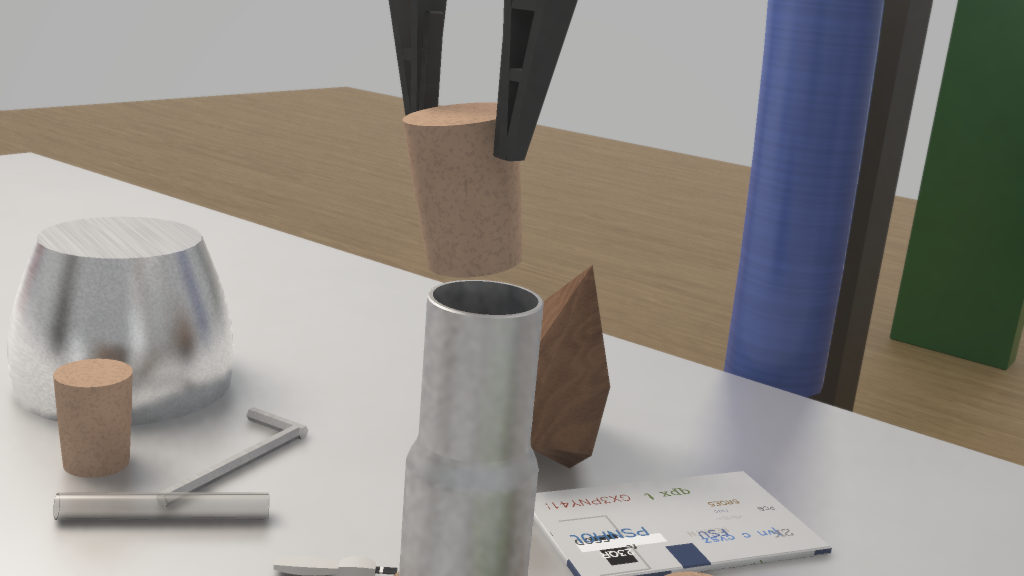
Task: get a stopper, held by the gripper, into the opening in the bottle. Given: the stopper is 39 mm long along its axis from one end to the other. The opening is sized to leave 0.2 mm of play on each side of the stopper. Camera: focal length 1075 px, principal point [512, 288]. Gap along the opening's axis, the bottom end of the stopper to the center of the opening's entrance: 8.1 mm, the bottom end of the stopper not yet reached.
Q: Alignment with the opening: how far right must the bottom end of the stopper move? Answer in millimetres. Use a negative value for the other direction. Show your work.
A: Bottom at [475, 261], opening at [485, 297]
Gap along the axis ≈ 8.1 mm
Pushed straight in, it lands at [472, 291]
Its miss has a component of 13.2 px left
Scale that way ≈ 3.83 px/mm
Offset = 13.2 / 3.83 = 3.4 mm
=> 3.4

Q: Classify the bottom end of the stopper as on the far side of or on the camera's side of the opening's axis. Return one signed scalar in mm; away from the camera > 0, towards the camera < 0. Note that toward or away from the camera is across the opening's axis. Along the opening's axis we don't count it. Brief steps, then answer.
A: Bottom at [475, 261], opening at [485, 297]
Gap along the axis ≈ 8.1 mm
Pushed straight in, it lands at [472, 291]
Its miss has a component of 5.2 px away from the camera
Scale that way ≈ 1.19 px/mm
Offset = 5.2 / 1.19 = 4.4 mm
=> 4.4

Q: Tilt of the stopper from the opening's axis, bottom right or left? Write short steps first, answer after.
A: Bottom at [475, 261]
30 mm back along its center line: [463, 148]
If it were straight, that would be at [483, 147]
The difference has a component of 20.1 px left
At about 3.98 px/mm, that's 20.1 / 3.98 = 5.1 mm
Its rear end leans asin(5.1 / 30) = 10° that way, so its bottom points right
=> Right

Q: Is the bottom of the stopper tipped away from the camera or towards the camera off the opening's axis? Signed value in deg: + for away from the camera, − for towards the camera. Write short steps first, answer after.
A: Bottom at [475, 261]
30 mm back along its center line: [463, 148]
If it were straight, that would be at [483, 147]
The difference has a component of 0.8 px towards the camera
At about 0.72 px/mm, that's 0.8 / 0.72 = 1.1 mm
Its rear end leans asin(1.1 / 30) = 2° that way, so its bottom points away from the camera
=> 2

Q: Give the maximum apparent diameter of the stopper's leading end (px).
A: 95 px

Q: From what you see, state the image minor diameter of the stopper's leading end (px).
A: 29 px

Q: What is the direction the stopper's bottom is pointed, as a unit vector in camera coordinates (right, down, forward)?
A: [0.09, 0.94, 0.34]

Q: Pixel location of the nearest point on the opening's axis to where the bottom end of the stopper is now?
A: [488, 267]
